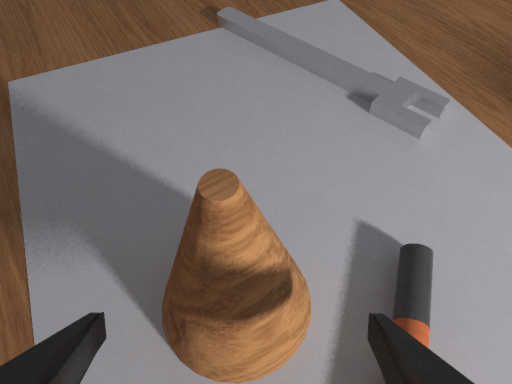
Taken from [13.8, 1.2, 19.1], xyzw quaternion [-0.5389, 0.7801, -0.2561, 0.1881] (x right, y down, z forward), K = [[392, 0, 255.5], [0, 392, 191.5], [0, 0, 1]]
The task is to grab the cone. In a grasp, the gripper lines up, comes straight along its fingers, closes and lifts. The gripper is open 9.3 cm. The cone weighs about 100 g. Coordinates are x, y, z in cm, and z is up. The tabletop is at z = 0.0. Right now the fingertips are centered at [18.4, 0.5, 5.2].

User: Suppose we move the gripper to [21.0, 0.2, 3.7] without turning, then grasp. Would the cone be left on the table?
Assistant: No
